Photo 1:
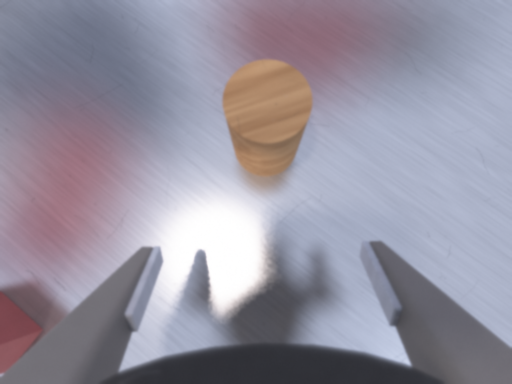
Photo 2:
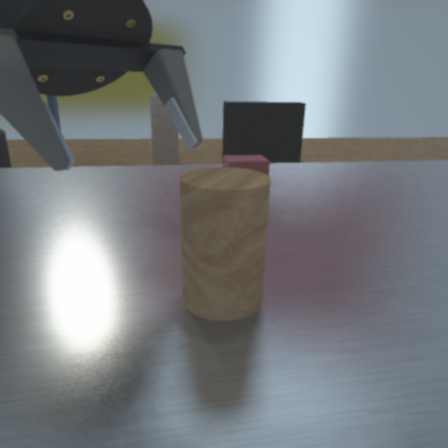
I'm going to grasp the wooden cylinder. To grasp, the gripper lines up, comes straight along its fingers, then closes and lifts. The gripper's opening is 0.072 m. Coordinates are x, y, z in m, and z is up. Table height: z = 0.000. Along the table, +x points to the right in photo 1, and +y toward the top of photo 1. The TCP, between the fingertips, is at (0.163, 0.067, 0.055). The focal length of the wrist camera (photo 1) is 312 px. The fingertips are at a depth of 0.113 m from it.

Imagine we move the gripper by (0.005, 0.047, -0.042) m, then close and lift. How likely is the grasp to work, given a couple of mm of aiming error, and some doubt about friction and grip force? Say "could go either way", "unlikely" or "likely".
could go either way

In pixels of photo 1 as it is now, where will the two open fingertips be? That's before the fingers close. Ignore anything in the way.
(201, 161) and (338, 157)
